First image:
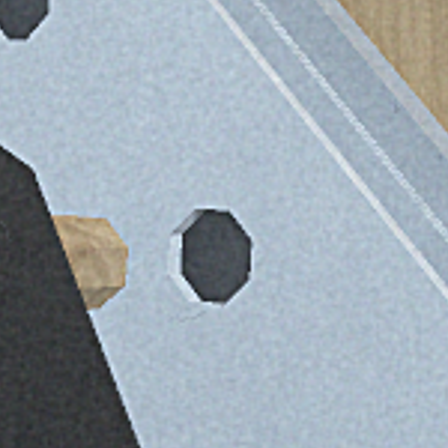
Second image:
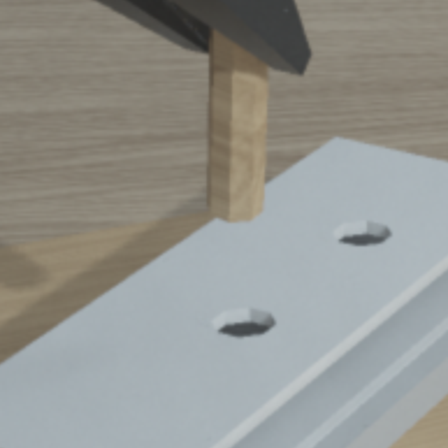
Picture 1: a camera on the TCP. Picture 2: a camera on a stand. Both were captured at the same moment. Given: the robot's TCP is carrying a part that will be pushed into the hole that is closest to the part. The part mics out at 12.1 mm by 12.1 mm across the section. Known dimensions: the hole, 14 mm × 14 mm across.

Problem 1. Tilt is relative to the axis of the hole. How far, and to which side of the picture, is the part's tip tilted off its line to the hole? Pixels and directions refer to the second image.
3° to the left

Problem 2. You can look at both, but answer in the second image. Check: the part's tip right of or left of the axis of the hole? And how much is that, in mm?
1 mm left

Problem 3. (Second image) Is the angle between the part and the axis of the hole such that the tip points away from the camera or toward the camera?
Away

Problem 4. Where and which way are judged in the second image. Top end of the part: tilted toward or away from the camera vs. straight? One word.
toward

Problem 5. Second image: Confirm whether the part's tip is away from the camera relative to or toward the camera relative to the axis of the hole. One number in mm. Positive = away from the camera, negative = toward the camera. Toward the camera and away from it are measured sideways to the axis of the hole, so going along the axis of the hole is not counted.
+3

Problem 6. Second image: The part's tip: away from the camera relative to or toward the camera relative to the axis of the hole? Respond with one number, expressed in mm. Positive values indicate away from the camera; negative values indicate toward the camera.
+3

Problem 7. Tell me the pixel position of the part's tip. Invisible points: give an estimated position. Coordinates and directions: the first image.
(85, 262)

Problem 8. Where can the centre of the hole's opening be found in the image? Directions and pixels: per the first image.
(209, 256)

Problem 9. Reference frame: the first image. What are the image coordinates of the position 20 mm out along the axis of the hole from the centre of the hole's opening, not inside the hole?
(136, 258)

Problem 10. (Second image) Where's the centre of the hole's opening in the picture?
(244, 322)

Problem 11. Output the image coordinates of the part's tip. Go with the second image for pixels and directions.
(235, 207)

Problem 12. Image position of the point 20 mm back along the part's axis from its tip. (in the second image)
(237, 132)

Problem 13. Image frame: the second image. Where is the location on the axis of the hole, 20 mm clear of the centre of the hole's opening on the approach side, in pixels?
(241, 244)

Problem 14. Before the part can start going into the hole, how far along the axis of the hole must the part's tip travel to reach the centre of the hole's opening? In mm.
28 mm

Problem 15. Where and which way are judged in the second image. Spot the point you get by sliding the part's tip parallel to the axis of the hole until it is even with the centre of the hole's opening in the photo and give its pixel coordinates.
(238, 316)

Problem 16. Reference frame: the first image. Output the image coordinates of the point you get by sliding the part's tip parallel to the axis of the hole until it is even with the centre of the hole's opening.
(190, 259)
